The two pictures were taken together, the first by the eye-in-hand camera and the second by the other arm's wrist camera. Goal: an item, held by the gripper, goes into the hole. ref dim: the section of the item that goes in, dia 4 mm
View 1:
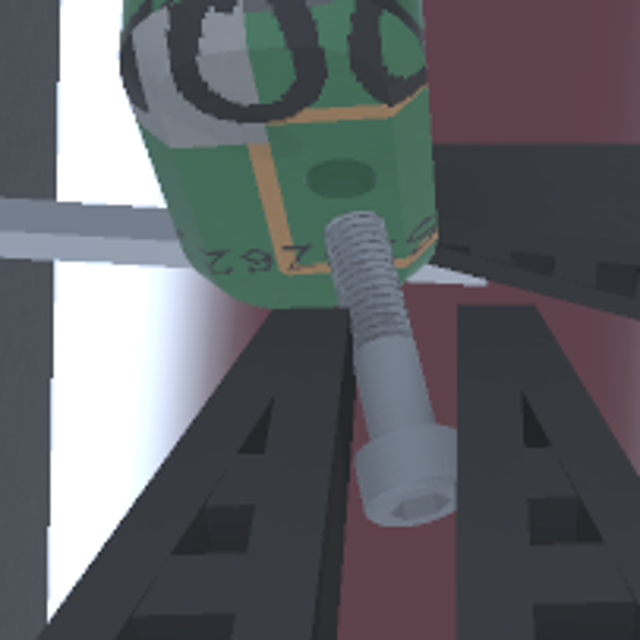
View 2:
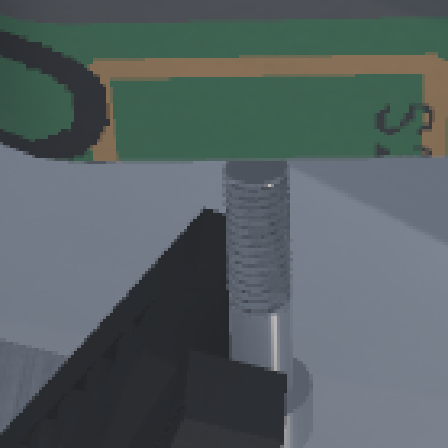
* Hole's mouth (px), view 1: [341, 179]
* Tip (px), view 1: [353, 227]
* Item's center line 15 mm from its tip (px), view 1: [405, 442]
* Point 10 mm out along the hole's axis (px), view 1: [344, 318]
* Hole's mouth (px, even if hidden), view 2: [241, 118]
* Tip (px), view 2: [256, 166]
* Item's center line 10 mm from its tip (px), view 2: [260, 310]
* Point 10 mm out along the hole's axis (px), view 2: [247, 244]
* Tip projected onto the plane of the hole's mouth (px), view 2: [254, 125]
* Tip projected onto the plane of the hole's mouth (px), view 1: [352, 185]
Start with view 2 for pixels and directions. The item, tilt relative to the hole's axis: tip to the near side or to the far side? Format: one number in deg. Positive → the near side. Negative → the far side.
-10
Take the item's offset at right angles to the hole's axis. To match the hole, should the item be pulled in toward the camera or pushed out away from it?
Pushed out
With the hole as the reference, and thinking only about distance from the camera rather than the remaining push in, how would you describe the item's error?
Closer to the camera than the target
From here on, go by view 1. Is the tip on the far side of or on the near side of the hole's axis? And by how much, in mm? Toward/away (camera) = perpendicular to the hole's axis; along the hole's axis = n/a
Far side, 1 mm
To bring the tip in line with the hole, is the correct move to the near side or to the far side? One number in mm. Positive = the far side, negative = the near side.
-1
